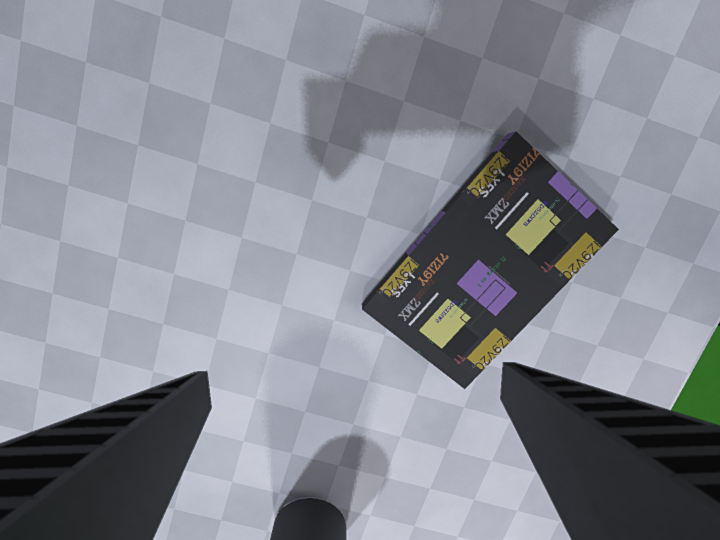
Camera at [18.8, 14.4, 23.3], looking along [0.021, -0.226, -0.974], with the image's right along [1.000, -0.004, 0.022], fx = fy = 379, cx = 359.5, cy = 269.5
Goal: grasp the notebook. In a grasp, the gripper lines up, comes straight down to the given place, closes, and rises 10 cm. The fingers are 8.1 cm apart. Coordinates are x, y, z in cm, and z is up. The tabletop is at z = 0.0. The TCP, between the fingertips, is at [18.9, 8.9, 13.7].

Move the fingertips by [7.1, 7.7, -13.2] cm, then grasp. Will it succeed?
No.

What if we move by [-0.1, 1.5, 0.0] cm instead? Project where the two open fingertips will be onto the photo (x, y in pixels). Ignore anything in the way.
[201, 338] and [502, 329]

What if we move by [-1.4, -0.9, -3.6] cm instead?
[209, 359] and [425, 353]

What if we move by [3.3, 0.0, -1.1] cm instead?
[331, 368] and [593, 360]

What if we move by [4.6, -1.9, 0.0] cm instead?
[374, 446] and [650, 437]
